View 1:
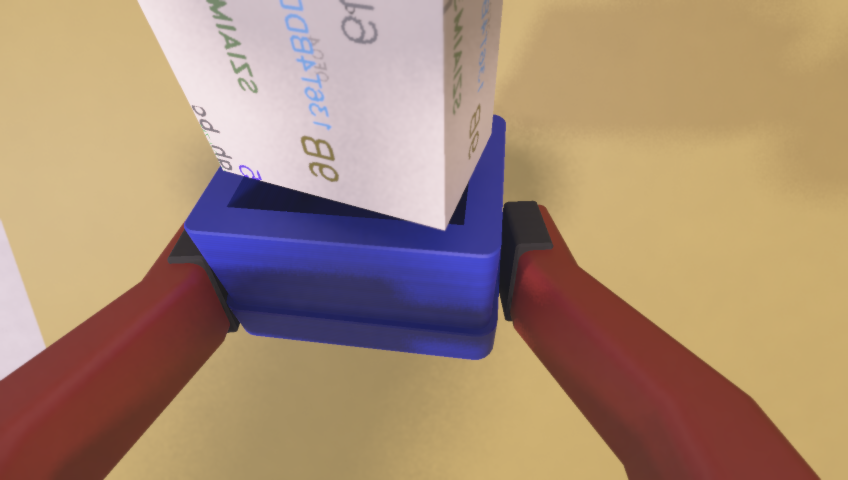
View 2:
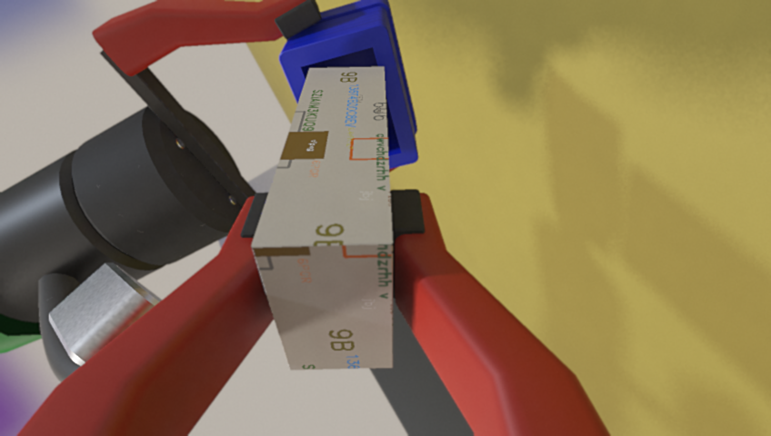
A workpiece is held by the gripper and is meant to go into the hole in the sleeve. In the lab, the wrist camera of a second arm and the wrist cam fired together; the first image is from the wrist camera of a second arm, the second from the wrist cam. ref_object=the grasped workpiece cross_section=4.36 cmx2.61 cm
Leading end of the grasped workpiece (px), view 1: (360, 152)
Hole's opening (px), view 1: (358, 166)
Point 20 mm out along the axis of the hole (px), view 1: (340, 74)
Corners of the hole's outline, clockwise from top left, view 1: (275, 120), (474, 130), (464, 225), (226, 207)
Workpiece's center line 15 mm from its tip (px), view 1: (346, 80)
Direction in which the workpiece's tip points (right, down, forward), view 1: [0.04, 0.64, 0.77]
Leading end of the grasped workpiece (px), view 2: (351, 123)
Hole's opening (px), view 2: (354, 113)
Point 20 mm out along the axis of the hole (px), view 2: (352, 138)
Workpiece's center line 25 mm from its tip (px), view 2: (347, 158)
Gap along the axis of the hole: 5 mm
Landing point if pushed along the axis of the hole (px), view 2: (351, 117)
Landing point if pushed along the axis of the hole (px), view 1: (363, 172)

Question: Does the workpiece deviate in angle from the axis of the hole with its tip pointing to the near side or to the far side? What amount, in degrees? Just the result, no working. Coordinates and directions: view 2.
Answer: 0°

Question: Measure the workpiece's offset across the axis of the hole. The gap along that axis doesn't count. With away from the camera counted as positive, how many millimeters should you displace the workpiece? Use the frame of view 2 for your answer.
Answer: -2 mm

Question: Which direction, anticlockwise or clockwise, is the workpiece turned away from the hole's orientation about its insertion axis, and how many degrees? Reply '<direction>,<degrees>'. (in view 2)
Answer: clockwise,14

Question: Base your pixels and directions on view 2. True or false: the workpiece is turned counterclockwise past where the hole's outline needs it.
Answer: False

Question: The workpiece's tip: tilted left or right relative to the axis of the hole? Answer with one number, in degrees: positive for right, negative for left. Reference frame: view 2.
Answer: 0

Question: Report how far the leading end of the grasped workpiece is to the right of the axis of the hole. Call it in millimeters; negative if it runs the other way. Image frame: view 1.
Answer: +1

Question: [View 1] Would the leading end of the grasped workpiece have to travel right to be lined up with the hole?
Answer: No
